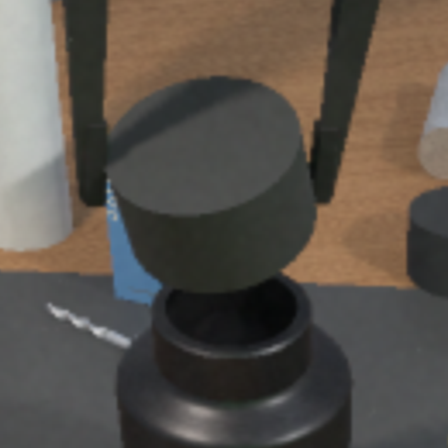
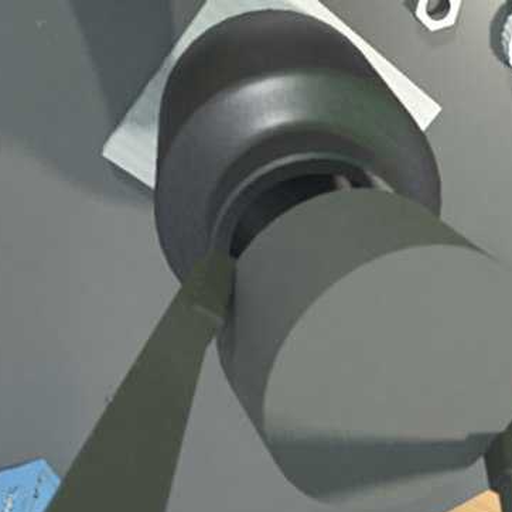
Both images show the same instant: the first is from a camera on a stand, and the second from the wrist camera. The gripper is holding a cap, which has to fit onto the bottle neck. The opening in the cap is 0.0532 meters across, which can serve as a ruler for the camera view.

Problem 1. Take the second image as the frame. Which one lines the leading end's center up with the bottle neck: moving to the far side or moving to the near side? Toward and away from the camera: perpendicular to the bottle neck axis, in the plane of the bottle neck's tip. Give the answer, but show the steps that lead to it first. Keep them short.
The second image: leading end at (344, 316), bottle neck at (315, 256)
The first image: leading end at (223, 223), bottle neck at (231, 306)
Let g be the gap along the axis, d the offset away from the second image's camera, and s the offset to the right in the second image
s ≈ 2.0 mm
In the second image it looks 14.2 mm out along the axis: 0.43 g + 0.9 d - 0.01 s = 14.2
In the first image it looks 24.8 mm out along the axis: 0.81 g + 0.29 d - 0.51 s = 24.8
Solving: g = 31.6 mm, d = 0.7 mm
Answer: Near side
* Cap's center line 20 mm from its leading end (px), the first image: (209, 173)
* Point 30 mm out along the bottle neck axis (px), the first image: (228, 225)
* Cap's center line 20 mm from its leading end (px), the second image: (383, 359)
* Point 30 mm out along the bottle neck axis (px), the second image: (334, 313)
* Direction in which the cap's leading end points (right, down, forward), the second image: [-0.42, -0.49, 0.76]
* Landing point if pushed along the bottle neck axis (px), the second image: (324, 256)
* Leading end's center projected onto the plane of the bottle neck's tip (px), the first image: (226, 308)
